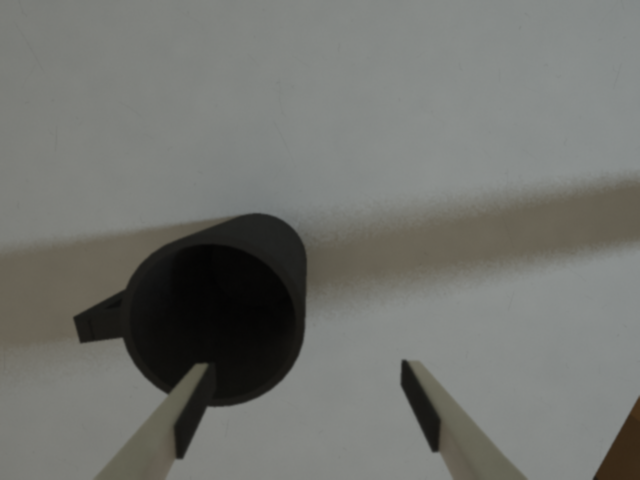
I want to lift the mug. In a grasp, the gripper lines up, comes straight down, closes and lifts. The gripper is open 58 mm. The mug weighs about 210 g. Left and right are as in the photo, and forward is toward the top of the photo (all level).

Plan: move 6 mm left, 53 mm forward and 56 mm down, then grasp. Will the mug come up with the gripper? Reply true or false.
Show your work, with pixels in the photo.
Open fingertips: (232, 197) and (357, 198)
Their height above the table: 70 mm
Way in: clear.
Between the pads: nothing. They close 8 mm to the side of it.
Answer: false
